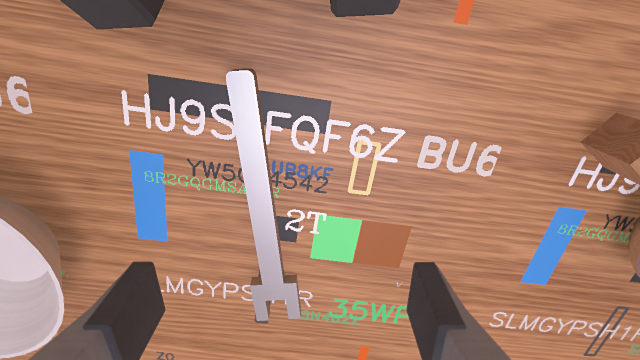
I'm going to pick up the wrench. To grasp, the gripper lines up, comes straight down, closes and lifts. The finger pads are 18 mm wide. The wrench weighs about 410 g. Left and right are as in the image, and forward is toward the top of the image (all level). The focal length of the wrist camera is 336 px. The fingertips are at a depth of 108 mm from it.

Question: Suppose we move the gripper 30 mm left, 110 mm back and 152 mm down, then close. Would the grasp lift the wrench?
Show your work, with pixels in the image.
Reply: Open fingertips: (225, 260) and (317, 260)
Their height above the table: 6 mm
Way in: clear.
The fingers overlap it by 5 mm from their tips.
Width at the pads: 19 mm
Once gripped, the pads press on it head-on.
Weight: about 410 g
Center of mass: (264, 224), 36 mm horizontally from the middle of where it's gripped
The pads can hold that.
Answer: Yes.
